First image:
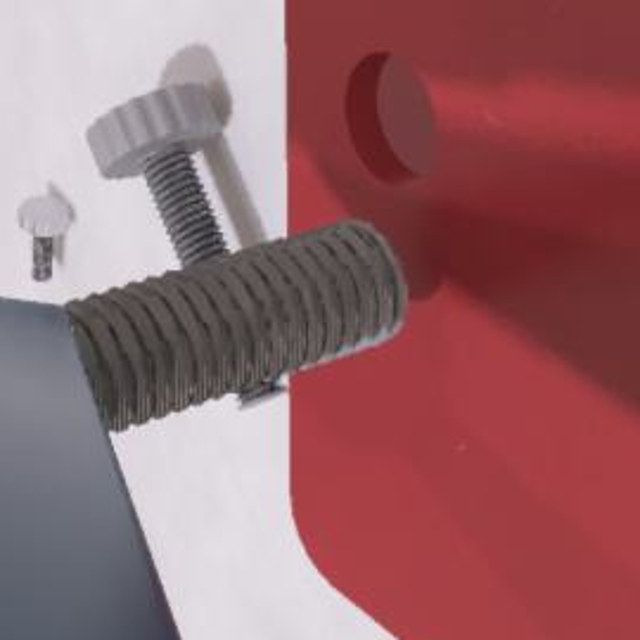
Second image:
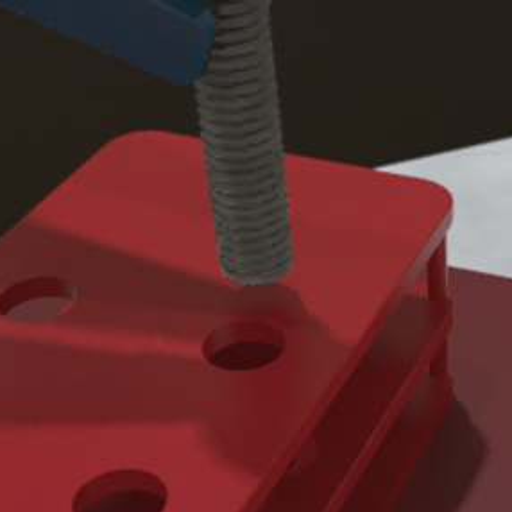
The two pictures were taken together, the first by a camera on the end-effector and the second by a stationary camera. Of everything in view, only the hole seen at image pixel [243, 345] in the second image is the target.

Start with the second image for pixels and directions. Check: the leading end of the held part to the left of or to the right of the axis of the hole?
Right

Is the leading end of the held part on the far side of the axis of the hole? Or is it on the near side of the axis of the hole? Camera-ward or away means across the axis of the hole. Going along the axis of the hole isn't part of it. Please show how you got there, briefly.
The second image: tip at (257, 266), hole at (243, 345)
The first image: tip at (368, 279), hole at (389, 120)
Let g be the gap along the axis, d the offset away from the second image's camera, and s the offset to the right in the second image
s ≈ 4.9 mm
In the second image it looks 16.2 mm out along the axis: 0.81 g + 0.59 d - 0.01 s = 16.2
In the first image it looks 18.1 mm across the axis (down is positive): 0.99 d + 0.11 s = 18.1
Solving: g = 7.1 mm, d = 17.7 mm
Final answer: Far side

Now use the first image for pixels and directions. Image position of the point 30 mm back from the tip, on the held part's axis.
(161, 344)

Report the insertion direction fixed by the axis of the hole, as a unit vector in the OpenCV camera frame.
[0.87, -0.22, 0.44]

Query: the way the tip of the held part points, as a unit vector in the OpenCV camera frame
[0.87, -0.22, 0.44]

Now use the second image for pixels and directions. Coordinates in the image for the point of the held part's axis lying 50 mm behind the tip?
(230, 38)

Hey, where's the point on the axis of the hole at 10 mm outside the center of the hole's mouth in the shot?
(238, 304)

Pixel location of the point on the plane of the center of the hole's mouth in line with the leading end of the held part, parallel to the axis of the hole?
(260, 294)

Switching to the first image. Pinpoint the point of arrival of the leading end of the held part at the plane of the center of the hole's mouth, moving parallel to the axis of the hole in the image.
(412, 264)
